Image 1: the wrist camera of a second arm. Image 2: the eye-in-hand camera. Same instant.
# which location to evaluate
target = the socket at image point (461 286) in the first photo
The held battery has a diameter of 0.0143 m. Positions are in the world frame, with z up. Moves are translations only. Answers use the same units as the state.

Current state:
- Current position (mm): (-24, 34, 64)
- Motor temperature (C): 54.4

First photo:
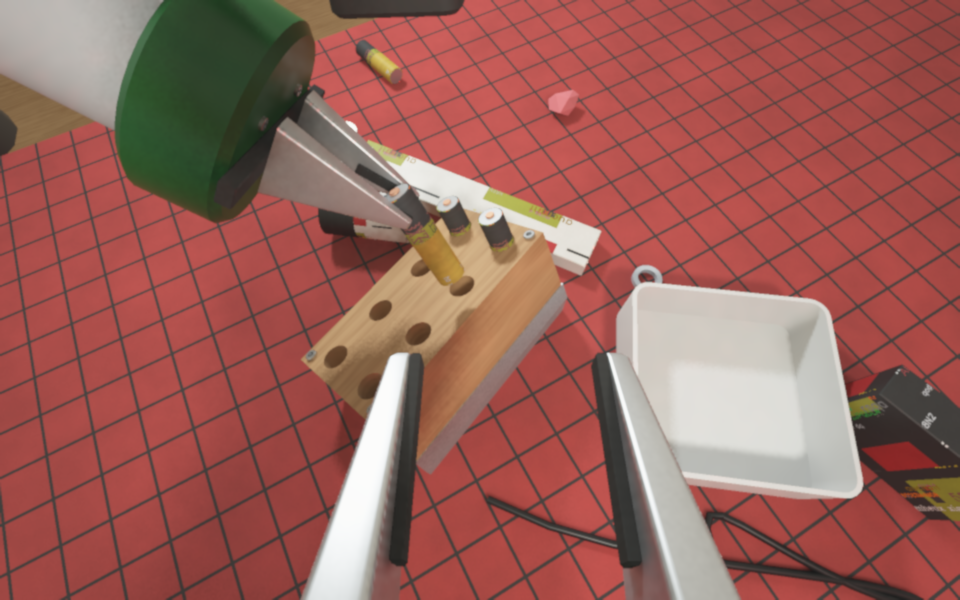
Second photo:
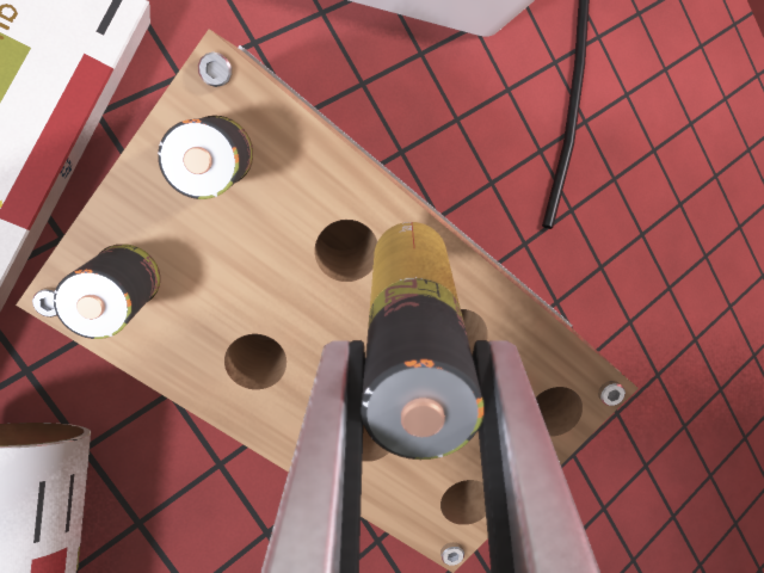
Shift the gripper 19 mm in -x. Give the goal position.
(-43, 34, 64)
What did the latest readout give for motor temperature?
54.4 C
